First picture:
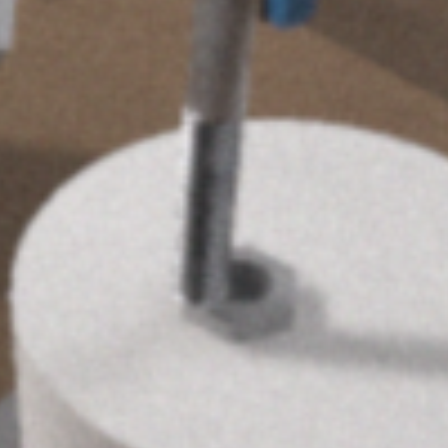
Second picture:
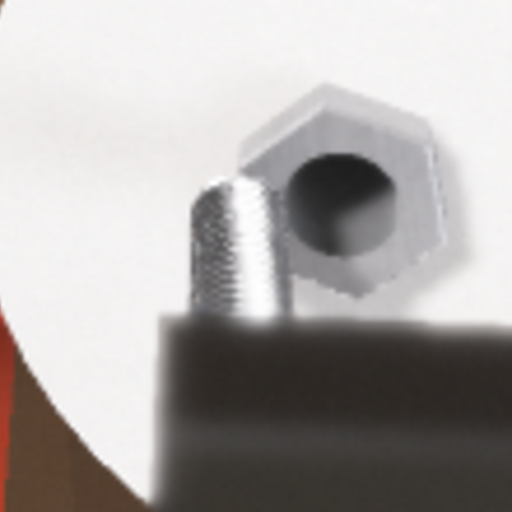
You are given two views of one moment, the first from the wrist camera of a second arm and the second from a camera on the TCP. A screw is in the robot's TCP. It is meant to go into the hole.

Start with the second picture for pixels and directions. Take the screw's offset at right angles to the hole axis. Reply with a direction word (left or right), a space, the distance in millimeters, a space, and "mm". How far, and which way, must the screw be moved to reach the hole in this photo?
right 8.2 mm
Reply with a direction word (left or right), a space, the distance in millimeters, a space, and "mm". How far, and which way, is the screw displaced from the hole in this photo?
left 8.2 mm
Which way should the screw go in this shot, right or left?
It should go right.
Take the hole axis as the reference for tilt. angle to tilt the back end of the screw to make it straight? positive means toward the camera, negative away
-3°
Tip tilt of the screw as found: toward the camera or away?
As found, the tip is tilted 3° away from the camera.
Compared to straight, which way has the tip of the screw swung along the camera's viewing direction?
Away from the camera
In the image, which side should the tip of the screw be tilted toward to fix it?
Right
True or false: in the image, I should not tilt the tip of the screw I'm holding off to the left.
True
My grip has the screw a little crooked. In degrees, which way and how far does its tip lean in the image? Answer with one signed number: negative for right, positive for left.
6°
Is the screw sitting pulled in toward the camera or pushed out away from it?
Pushed out away from the camera, 1.0 mm.
